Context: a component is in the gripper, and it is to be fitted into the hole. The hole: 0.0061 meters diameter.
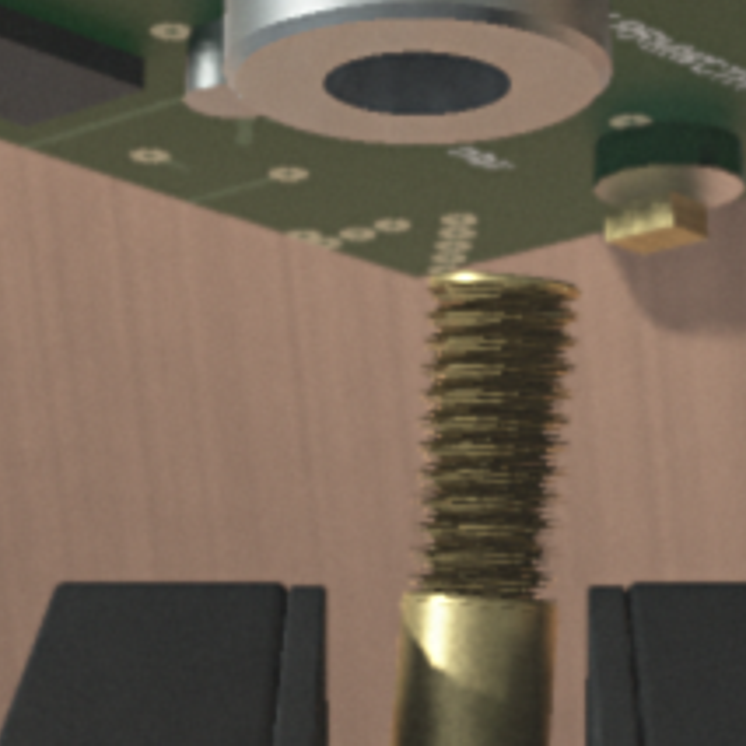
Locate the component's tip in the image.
(505, 281)
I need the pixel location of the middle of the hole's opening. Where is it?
(417, 84)
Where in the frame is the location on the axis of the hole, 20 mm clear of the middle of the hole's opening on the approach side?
(413, 725)
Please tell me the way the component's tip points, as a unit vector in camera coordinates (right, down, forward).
[0.08, -0.96, 0.28]
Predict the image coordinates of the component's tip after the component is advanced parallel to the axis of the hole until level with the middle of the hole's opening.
(503, 85)
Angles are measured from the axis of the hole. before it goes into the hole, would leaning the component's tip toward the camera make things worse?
yes
